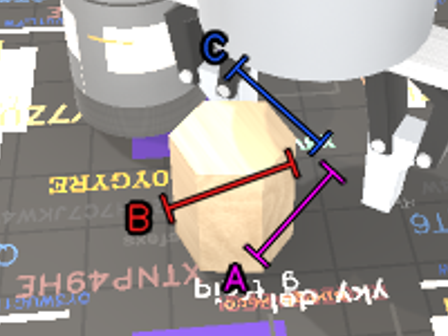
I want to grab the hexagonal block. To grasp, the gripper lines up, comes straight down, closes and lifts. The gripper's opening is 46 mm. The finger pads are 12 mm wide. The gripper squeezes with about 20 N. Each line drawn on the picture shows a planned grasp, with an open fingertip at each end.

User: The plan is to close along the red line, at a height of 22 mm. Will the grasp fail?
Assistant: No.
